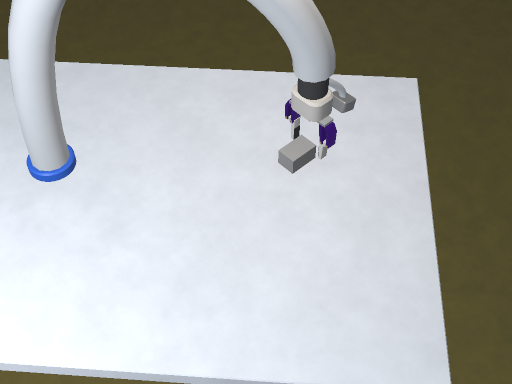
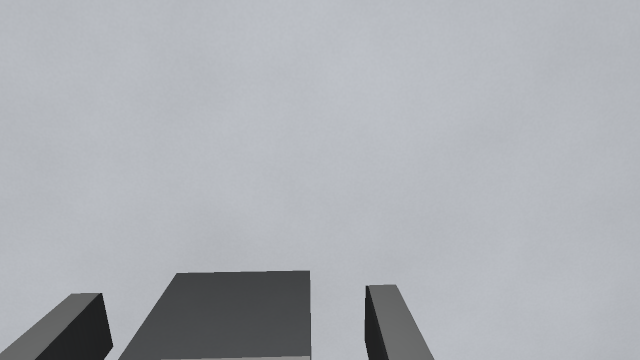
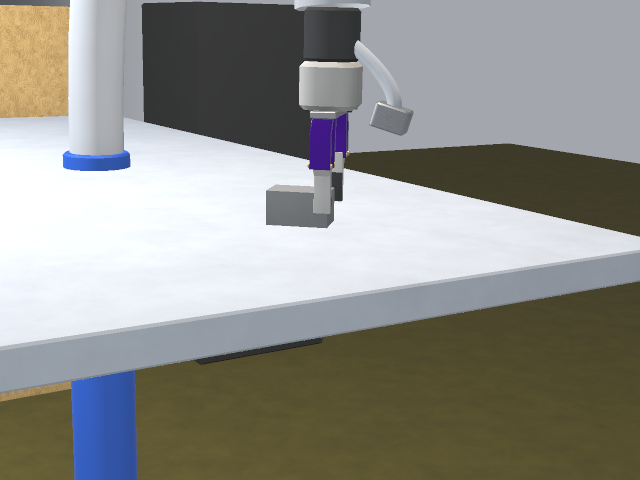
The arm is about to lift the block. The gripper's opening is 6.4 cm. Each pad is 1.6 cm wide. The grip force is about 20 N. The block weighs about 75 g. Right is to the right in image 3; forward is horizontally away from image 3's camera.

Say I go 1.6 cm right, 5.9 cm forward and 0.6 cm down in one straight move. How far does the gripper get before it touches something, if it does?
About 1.5 cm
